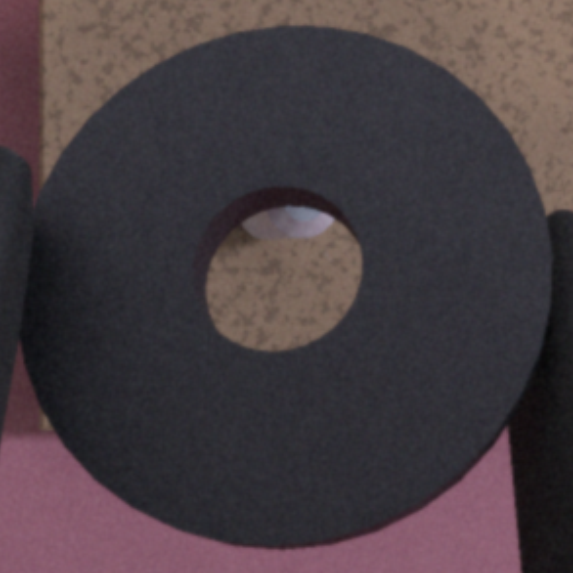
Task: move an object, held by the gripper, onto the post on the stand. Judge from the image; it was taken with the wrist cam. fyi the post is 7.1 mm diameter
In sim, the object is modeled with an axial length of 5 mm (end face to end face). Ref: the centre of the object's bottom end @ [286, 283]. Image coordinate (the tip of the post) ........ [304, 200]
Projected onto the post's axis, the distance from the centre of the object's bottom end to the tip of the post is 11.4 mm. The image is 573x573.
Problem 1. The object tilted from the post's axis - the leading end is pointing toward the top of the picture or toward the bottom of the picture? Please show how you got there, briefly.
Leading end at [286, 283]
10 mm back along its center line: [263, 245]
If it were straight, that would be at [300, 288]
The difference has a component of 42.4 px toward the top of the picture
At about 13.19 px/mm, that's 42.4 / 13.19 = 3.2 mm
Its back end leans asin(3.2 / 10) = 19° that way, so its leading end points toward the bottom of the picture
Answer: down
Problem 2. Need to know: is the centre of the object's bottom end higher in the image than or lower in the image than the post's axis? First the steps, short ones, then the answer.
Leading end at [286, 283], post at [304, 200]
Gap along the axis ≈ 11.4 mm
Pushed straight on, it lands at [274, 279]
Its miss has a component of 79.7 px toward the bottom of the picture
Scale that way ≈ 10.65 px/mm
Offset = 79.7 / 10.65 = 7.5 mm
Answer: lower
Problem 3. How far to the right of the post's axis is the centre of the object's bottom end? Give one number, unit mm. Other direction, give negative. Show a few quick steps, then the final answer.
Leading end at [286, 283], post at [304, 200]
Gap along the axis ≈ 11.4 mm
Pushed straight on, it lands at [274, 279]
Its miss has a component of 30.2 px left
Scale that way ≈ 10.59 px/mm
Offset = 30.2 / 10.59 = 2.9 mm
Answer: -2.9
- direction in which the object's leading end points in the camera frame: [0.14, 0.31, 0.94]
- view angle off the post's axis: 7°
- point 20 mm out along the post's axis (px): [335, 190]
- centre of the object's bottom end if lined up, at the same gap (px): [320, 195]
